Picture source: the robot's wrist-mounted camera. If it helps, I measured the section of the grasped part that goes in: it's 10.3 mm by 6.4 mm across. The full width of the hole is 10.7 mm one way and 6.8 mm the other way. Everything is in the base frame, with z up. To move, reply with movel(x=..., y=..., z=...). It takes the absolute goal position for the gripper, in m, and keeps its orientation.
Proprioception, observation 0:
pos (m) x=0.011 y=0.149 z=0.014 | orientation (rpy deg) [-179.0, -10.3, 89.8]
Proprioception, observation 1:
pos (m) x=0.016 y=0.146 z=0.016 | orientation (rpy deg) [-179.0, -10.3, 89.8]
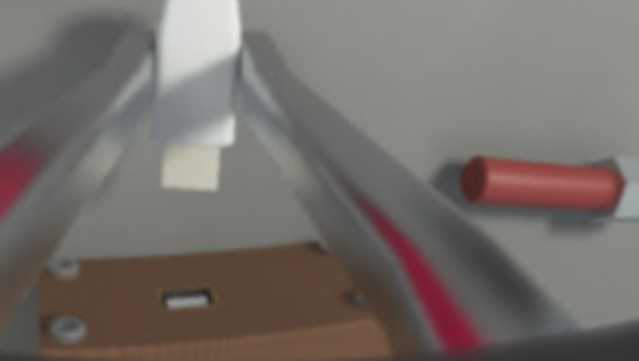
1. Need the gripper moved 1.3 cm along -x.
movel(x=0.003, y=0.146, z=0.016)
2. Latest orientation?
[-179.0, -10.3, 89.8]
